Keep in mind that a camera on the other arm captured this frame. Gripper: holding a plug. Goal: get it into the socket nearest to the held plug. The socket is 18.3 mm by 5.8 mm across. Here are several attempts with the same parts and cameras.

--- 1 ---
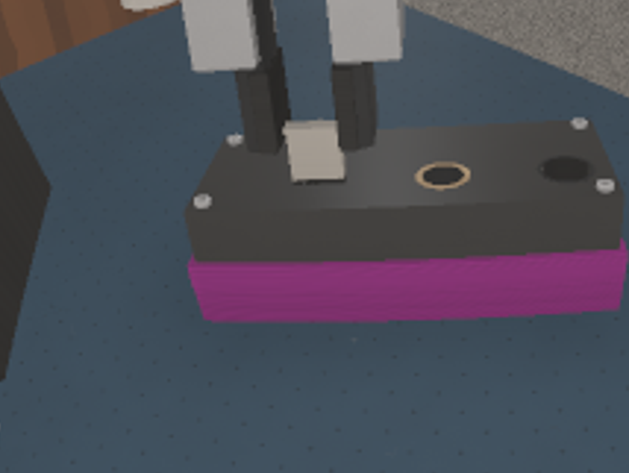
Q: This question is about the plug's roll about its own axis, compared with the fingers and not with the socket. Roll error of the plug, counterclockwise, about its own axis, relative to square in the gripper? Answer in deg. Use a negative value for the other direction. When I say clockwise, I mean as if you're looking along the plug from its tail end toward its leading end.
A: 0
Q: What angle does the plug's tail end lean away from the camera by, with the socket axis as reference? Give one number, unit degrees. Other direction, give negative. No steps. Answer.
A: 0
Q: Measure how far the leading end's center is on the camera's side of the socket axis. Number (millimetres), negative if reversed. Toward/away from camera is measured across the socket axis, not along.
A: 0
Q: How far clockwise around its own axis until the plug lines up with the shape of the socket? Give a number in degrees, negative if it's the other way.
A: 0
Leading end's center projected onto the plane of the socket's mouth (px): [320, 180]
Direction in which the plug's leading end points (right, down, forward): [0.09, 0.92, 0.39]
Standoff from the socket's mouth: 2 mm

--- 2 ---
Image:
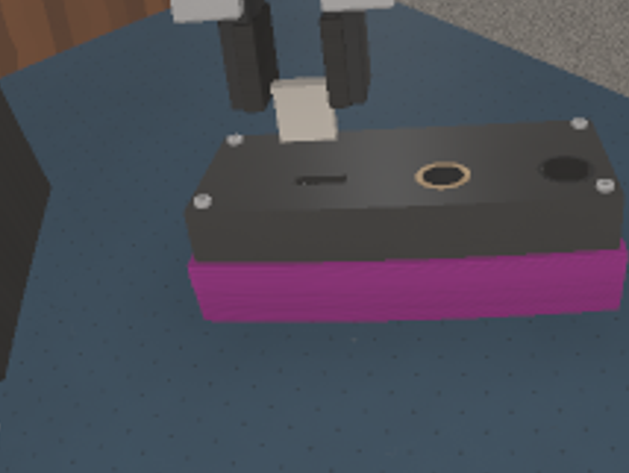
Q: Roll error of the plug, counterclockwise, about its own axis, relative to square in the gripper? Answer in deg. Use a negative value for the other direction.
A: 0
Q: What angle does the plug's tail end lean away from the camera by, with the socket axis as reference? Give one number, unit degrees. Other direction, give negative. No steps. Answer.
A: -2
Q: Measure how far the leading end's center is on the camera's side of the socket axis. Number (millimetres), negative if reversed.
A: 8
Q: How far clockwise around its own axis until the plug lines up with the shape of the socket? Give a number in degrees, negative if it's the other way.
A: 0
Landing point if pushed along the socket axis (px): [316, 191]
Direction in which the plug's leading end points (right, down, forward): [0.10, 0.90, 0.42]
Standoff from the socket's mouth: 20 mm
